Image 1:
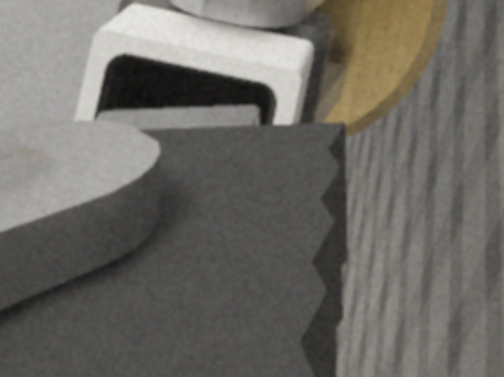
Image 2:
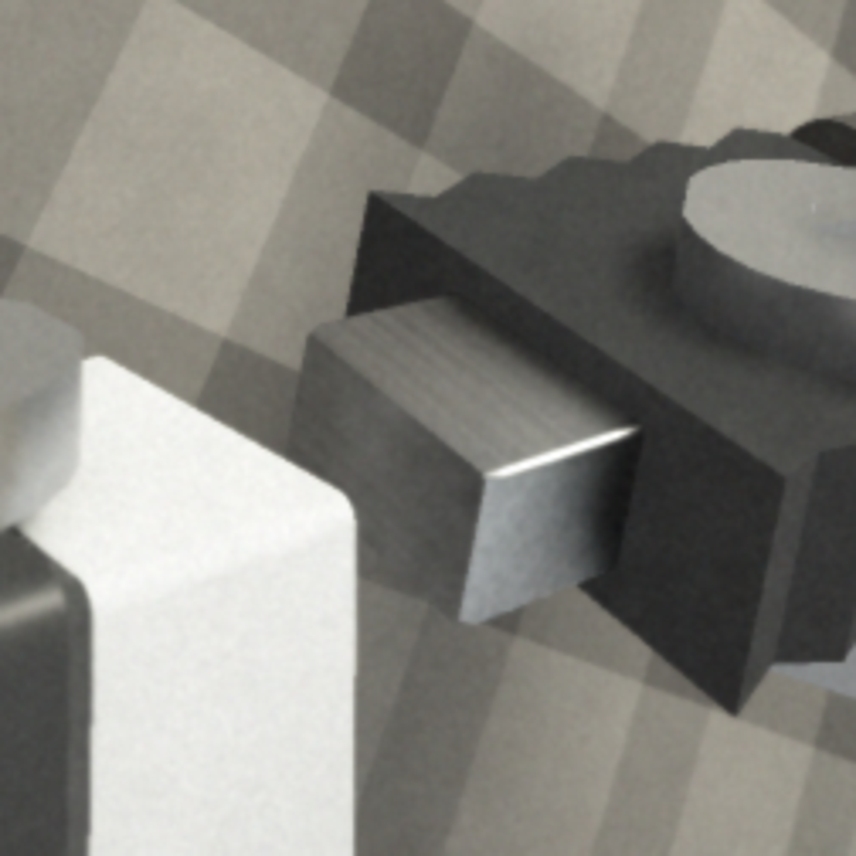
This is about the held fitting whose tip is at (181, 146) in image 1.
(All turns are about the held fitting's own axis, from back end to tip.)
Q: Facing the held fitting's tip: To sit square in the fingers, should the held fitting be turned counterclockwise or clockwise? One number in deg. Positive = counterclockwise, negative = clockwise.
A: 0
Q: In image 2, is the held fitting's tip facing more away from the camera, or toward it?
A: Toward
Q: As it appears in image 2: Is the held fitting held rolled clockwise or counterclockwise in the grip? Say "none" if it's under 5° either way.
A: none
